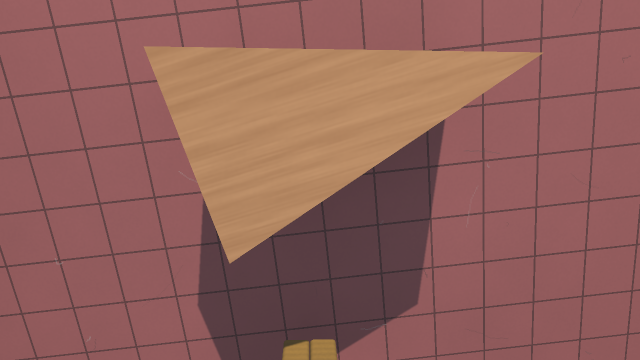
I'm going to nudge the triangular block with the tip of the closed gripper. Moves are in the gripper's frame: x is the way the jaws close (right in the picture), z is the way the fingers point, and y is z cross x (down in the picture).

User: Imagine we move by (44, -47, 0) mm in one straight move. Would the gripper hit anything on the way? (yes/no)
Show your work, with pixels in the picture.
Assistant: Path of the gripper's tip: (309, 356) to (480, 197)
Height above the table: 11 mm to 11 mm
Nothing is in the way.
Answer: no
